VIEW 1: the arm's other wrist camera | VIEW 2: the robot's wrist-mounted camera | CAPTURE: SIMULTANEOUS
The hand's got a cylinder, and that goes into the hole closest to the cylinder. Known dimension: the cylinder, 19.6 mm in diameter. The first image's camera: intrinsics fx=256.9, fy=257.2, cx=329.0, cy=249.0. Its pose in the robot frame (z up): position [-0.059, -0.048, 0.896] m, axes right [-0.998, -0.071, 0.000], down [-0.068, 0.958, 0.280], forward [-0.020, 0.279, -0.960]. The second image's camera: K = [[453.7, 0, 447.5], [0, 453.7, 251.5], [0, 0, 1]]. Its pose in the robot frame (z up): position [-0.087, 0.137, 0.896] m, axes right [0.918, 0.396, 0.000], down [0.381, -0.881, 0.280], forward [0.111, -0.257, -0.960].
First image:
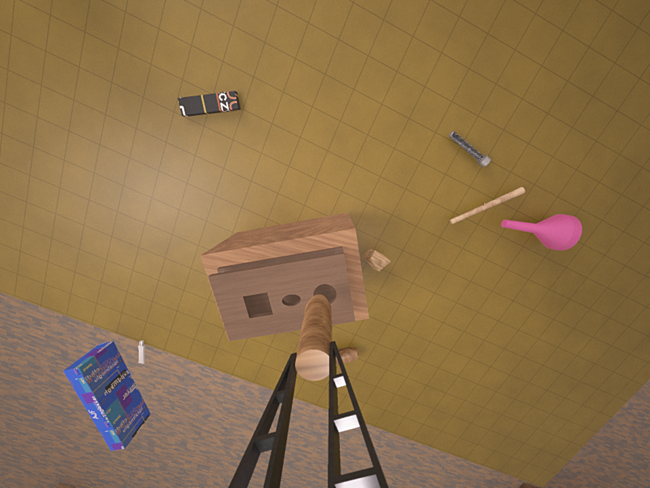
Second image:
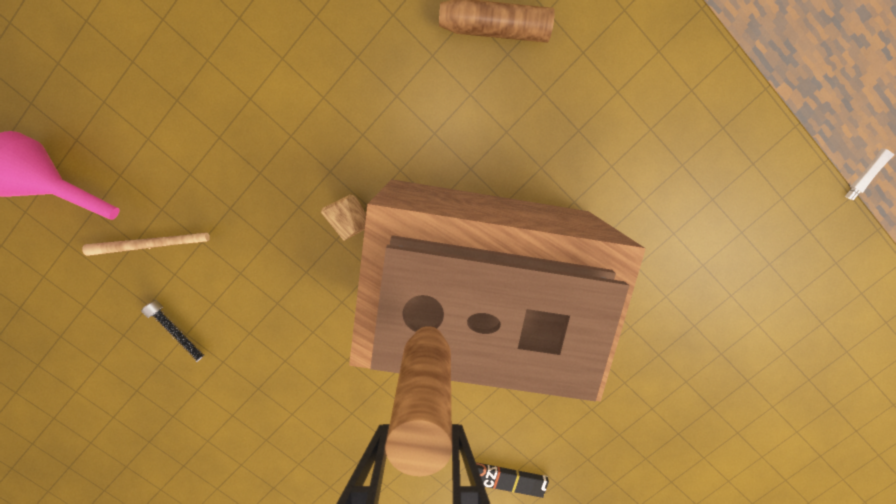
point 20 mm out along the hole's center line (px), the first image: (324, 306)
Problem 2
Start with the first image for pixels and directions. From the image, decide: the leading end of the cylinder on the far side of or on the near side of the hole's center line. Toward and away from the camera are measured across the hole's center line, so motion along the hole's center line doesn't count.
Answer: near side
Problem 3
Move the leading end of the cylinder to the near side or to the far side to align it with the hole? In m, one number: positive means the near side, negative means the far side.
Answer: -0.003
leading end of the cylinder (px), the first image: (319, 302)
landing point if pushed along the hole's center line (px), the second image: (429, 322)
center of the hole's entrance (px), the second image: (423, 314)
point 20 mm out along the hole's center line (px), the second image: (420, 333)
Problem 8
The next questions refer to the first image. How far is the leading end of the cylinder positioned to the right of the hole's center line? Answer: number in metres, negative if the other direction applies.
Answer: -0.004
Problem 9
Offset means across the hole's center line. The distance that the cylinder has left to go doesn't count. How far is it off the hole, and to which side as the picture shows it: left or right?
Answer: 4 mm to the left
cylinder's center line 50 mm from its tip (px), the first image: (315, 342)
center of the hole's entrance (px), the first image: (325, 294)
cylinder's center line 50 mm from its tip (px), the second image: (422, 409)
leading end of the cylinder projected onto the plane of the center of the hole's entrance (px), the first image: (319, 291)
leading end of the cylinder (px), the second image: (428, 340)
